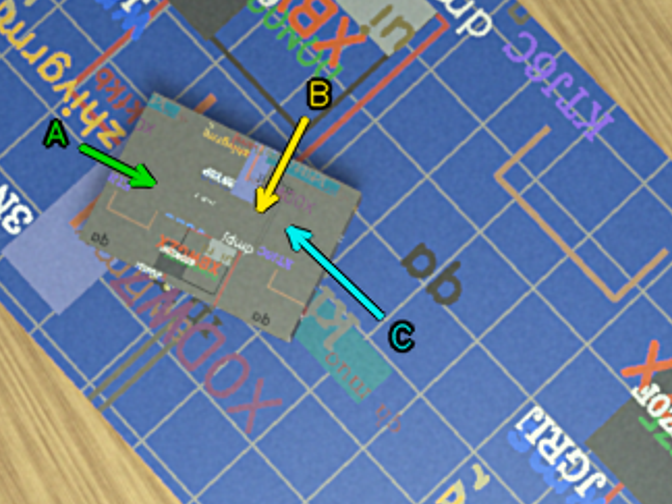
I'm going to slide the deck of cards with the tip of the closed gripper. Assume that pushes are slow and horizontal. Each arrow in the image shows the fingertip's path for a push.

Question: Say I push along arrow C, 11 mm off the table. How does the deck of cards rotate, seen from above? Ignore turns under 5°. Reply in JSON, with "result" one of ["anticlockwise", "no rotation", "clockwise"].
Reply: {"result": "anticlockwise"}
